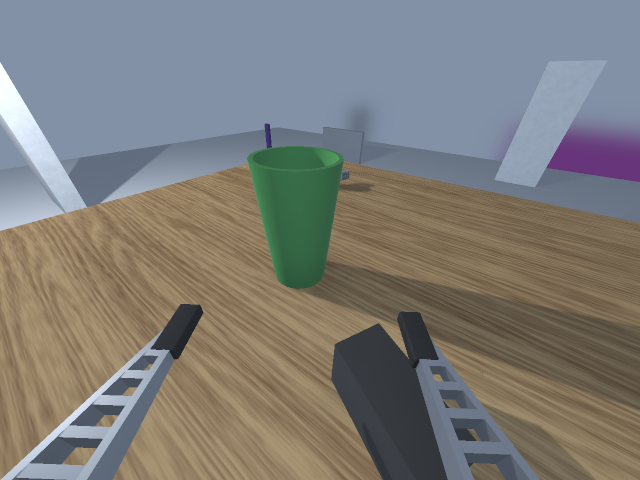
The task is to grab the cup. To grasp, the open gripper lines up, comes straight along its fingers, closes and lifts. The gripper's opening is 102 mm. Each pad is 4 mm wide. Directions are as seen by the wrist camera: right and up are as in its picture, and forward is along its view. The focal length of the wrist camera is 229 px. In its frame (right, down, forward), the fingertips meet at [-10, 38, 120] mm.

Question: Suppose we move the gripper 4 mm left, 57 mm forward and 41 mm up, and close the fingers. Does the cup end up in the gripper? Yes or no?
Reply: No

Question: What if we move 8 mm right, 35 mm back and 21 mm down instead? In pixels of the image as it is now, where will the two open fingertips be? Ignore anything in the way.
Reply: [174, 393] and [451, 403]

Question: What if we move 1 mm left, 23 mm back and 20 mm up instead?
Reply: [172, 278] and [415, 287]
